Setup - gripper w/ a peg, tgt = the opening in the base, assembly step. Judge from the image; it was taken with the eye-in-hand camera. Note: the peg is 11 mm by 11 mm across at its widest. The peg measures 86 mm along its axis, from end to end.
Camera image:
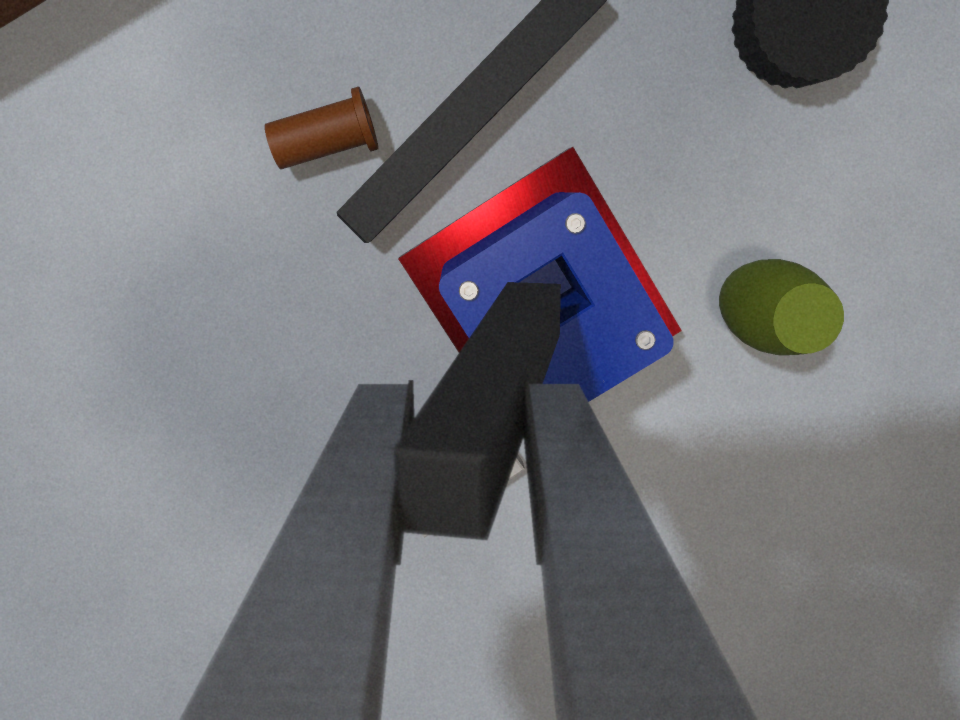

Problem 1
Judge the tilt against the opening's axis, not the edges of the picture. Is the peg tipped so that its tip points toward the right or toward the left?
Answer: Its tip points toward the right.
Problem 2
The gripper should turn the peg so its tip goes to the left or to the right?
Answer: So the tip goes to the left.
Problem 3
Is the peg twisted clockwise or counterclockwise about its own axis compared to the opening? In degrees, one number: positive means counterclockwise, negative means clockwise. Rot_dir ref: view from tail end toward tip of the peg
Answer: -32
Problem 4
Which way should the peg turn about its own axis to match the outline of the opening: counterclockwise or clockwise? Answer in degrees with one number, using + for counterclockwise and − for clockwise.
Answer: +32
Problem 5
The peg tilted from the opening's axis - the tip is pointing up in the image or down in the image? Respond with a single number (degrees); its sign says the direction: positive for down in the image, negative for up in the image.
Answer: -7
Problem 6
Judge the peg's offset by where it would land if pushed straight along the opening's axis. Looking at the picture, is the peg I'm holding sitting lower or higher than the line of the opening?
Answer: lower
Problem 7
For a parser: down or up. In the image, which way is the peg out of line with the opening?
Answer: down
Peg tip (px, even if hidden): x=534, y=307
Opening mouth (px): x=552, y=295
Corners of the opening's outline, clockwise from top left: x=512, y=286, x=562, y=255, x=592, y=304, x=542, y=335
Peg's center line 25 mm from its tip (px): x=516, y=343
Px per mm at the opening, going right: 4.6
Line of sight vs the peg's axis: 17°
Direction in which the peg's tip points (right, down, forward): [0.20, -0.31, 0.93]
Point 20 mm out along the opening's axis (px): x=563, y=308
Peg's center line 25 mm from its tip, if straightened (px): x=546, y=326
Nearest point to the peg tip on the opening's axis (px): x=556, y=300
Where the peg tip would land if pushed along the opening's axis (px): x=531, y=303
